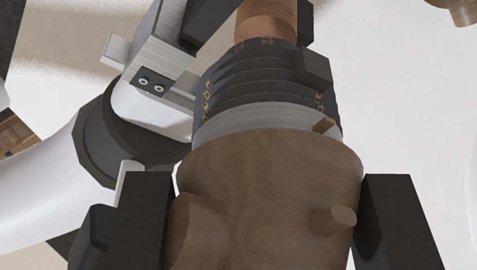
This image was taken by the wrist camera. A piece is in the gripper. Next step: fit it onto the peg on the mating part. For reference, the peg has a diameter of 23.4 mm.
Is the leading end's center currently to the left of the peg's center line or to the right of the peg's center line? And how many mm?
0 mm

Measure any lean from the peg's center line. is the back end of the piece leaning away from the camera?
no

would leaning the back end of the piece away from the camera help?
yes

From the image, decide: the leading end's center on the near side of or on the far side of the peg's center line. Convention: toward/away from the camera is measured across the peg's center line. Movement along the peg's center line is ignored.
Near side

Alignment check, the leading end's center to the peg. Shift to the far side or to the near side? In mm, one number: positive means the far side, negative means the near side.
3

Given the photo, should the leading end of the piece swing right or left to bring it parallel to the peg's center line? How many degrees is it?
Right, 5 degrees
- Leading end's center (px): [262, 71]
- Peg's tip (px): [265, 40]
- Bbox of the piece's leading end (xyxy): [218, 36, 307, 100]
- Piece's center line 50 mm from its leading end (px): [269, 208]
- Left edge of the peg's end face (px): [233, 38]
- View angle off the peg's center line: 44 degrees
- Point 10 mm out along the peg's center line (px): [263, 60]
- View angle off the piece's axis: 45 degrees
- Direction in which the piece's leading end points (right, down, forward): [0.00, -0.81, 0.59]
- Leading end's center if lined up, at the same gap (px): [262, 78]
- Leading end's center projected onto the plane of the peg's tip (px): [264, 33]
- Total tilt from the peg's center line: 6 degrees
